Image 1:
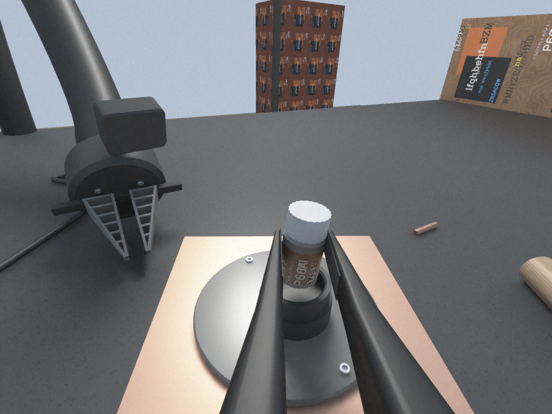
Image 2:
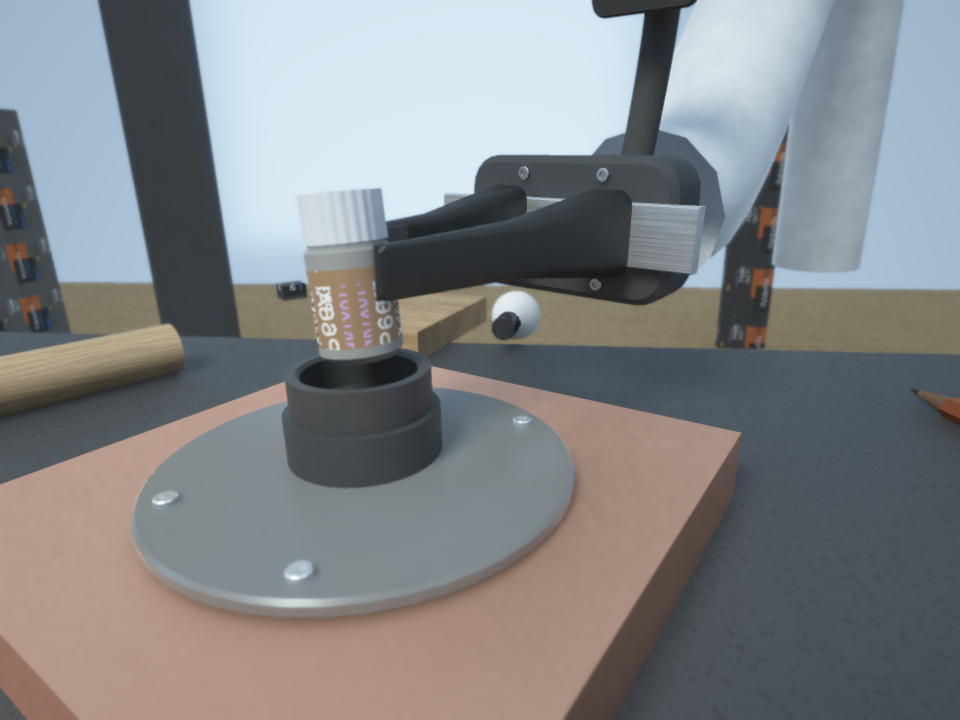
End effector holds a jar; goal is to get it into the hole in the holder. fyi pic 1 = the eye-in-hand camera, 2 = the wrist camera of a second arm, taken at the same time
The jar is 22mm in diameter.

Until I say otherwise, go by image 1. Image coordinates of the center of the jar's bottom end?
(296, 276)
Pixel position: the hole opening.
(297, 279)
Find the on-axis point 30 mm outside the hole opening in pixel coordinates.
(300, 234)
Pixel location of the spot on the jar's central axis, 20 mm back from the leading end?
(302, 247)
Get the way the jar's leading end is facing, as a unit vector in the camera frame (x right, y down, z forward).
[-0.12, 0.87, 0.48]
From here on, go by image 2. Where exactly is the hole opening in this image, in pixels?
(359, 367)
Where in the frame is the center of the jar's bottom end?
(363, 355)
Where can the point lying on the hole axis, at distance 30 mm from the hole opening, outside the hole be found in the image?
(348, 254)
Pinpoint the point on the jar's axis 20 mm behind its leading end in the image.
(352, 280)
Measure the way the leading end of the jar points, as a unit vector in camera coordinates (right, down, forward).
[0.09, 0.96, 0.26]
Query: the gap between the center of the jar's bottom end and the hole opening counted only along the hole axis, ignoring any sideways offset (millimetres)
3.1
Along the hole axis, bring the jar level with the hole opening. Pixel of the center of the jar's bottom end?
(364, 366)
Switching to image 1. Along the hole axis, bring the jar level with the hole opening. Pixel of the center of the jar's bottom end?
(296, 280)
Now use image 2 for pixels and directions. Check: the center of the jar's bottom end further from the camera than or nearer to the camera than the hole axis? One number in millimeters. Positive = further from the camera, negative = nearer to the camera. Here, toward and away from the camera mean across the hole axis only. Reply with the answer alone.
0.4
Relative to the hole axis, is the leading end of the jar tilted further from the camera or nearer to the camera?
Nearer
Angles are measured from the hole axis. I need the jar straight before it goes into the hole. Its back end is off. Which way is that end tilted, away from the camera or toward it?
Away from the camera.
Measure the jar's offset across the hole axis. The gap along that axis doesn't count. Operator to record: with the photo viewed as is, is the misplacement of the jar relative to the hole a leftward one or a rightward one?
Rightward
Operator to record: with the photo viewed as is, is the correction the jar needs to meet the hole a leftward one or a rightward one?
Leftward
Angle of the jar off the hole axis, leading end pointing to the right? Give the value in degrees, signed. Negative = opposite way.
3
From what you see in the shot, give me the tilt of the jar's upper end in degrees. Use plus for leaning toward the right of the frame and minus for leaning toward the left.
-3°
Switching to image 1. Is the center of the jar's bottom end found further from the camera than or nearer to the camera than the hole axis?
Nearer
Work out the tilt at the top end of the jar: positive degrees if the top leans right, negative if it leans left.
+5°
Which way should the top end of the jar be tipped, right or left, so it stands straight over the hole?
It should be tipped left.
